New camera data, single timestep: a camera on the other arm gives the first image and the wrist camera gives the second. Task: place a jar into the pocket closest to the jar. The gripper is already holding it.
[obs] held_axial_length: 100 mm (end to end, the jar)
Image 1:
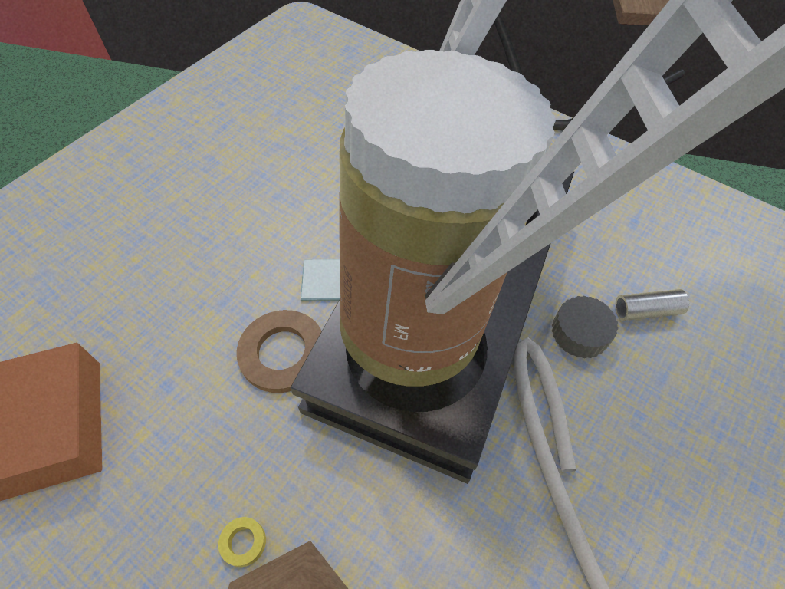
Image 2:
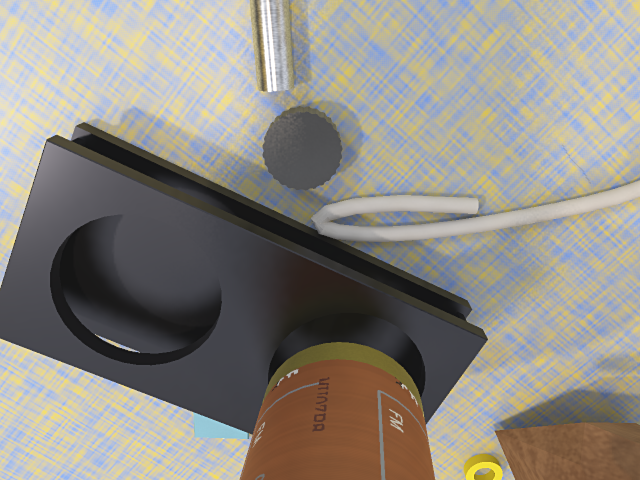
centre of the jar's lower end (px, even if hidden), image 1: [409, 325]
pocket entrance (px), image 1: [416, 343]
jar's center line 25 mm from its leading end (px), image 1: [416, 287]
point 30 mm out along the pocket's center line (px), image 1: [419, 307]
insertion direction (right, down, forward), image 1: [0.00, 0.54, 0.84]
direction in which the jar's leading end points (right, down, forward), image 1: [-0.08, 0.61, 0.79]
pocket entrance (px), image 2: [346, 381]
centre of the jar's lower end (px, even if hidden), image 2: [342, 409]
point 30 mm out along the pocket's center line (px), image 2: [351, 438]
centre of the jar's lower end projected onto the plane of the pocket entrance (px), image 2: [340, 387]
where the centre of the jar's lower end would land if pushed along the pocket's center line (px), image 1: [409, 339]
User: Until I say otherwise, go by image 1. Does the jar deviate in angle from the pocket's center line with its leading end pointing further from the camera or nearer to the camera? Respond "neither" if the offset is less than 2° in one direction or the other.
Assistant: nearer
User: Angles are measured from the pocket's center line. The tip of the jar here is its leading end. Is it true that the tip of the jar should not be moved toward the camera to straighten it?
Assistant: Yes
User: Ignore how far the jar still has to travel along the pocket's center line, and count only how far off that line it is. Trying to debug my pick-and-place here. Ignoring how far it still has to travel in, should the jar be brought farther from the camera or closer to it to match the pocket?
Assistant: Closer
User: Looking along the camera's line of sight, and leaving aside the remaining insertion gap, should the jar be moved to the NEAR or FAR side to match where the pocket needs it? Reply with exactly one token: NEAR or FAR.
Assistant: NEAR
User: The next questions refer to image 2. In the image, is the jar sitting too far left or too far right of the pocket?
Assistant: Left
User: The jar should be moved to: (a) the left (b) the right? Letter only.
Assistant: b
